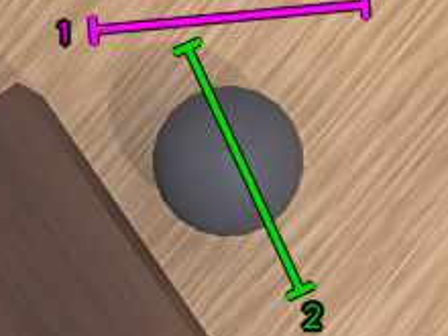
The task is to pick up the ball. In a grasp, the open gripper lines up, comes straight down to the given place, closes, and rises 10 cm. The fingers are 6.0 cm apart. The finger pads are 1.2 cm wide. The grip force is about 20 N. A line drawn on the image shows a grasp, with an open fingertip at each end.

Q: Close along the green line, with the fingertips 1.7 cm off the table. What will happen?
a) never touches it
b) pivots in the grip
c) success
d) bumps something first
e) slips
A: c
